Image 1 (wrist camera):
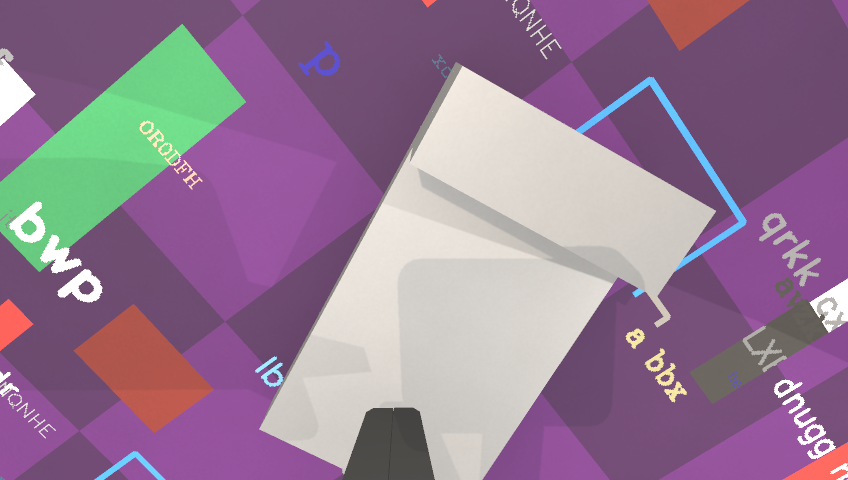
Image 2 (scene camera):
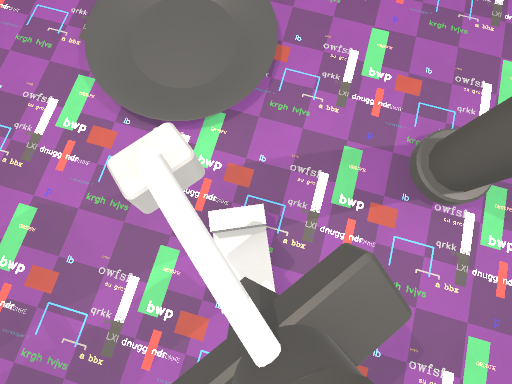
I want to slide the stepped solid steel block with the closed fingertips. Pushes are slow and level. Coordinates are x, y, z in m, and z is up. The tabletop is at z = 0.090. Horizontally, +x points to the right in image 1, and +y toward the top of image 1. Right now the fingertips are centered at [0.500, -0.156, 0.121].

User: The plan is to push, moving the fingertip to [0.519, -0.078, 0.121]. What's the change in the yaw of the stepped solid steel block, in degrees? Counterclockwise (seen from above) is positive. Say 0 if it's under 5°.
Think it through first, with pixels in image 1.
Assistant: The push goes from [393, 414] to [487, 68].
In image 1, it goes mostly up.
The center of mass is at [473, 279]. Projected to the push's height, it's at [478, 308].
The push's line passes left of the center of mass.
Pushing up, left of the center of mass, turns it clockwise.
Answer: -6
